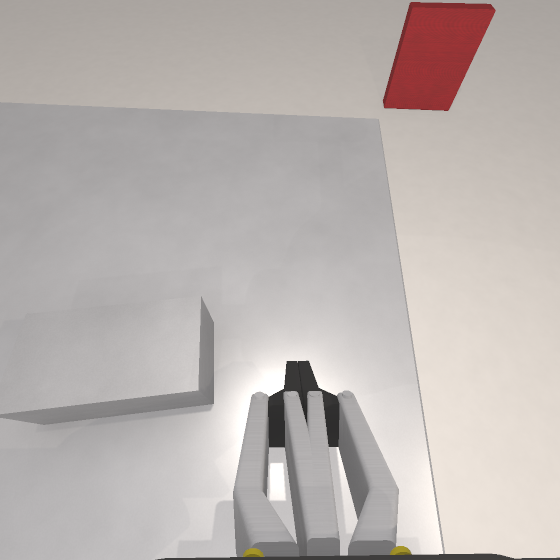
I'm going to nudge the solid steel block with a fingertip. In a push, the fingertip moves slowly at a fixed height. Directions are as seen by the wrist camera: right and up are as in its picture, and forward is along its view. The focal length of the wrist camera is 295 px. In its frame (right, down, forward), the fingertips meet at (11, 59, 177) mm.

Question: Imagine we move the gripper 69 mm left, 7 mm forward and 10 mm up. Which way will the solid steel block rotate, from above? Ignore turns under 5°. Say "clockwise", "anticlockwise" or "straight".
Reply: straight

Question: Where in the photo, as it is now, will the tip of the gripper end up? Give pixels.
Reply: (186, 357)

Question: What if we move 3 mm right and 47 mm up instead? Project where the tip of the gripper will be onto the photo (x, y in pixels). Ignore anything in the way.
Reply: (303, 299)

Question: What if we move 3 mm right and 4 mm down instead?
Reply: (302, 384)

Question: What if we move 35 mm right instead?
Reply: (355, 377)

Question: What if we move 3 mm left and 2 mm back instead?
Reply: (292, 378)

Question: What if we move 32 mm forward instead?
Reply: (295, 362)
